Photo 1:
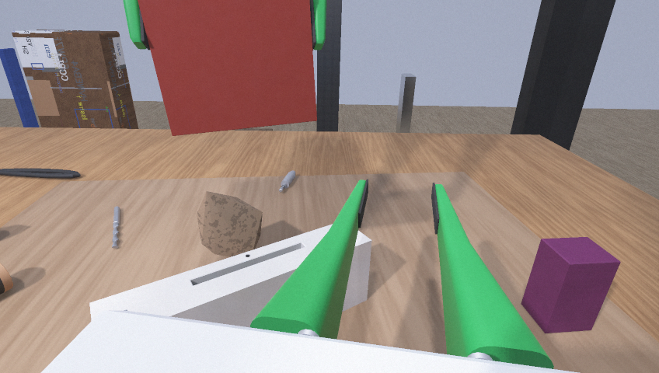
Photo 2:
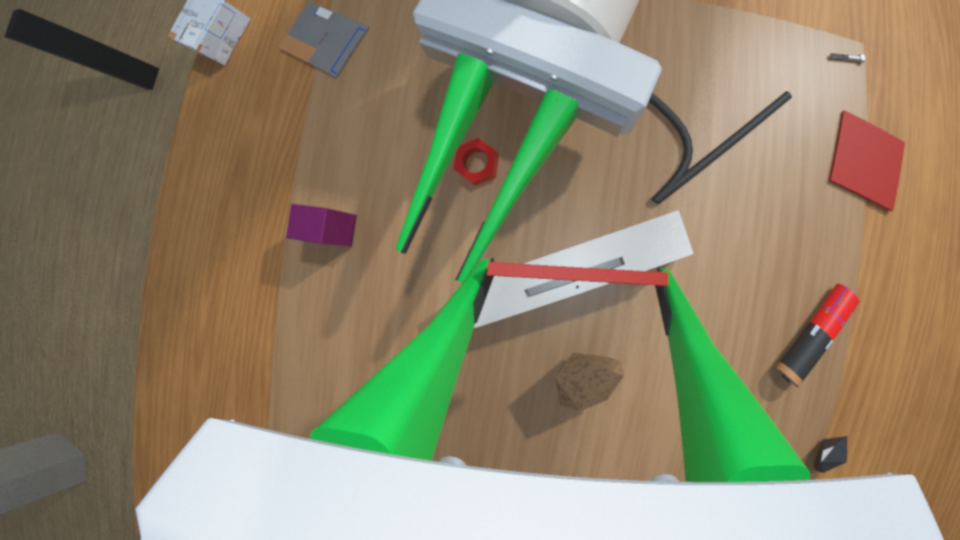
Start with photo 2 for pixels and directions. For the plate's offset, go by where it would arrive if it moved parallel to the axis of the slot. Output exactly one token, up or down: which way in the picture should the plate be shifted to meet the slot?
down

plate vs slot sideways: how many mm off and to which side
2 mm, left

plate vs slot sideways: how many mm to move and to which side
2 mm, right

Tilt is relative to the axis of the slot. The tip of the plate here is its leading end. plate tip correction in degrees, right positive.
4

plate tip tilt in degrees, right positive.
-4

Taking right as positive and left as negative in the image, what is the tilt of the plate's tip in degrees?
-4°

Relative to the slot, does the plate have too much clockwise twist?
Yes.
